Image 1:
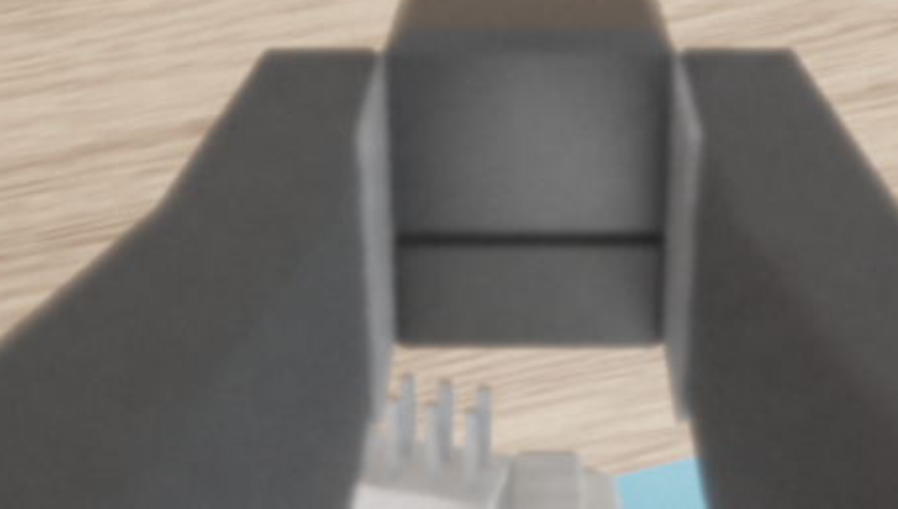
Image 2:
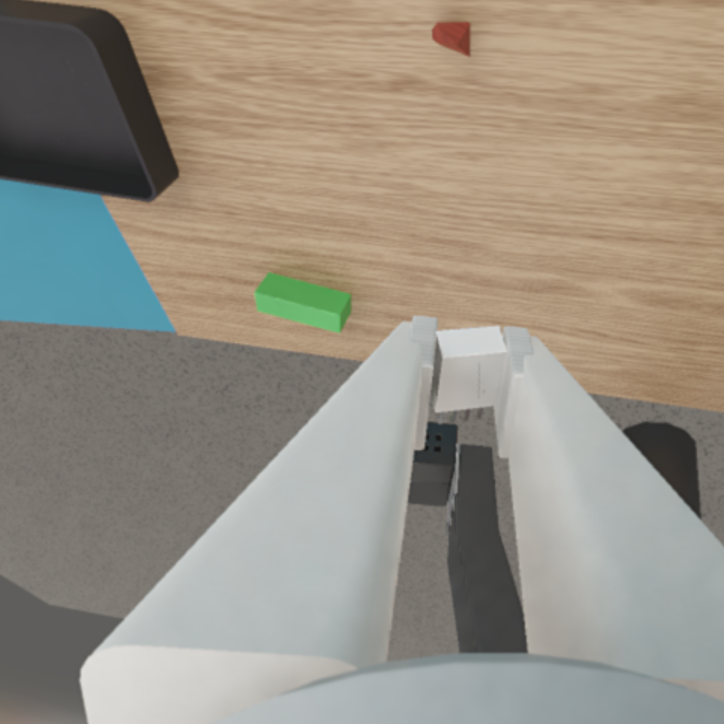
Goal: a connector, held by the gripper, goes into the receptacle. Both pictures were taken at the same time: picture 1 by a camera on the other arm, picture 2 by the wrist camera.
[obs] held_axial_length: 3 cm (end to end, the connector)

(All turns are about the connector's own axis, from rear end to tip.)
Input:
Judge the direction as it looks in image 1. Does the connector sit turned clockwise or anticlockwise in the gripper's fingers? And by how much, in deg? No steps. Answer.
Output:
15.0° clockwise
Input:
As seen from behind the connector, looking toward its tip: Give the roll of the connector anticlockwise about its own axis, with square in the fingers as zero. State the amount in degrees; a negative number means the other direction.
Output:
+15.0
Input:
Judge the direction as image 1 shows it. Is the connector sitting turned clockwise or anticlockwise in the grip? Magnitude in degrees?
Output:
15.0° clockwise
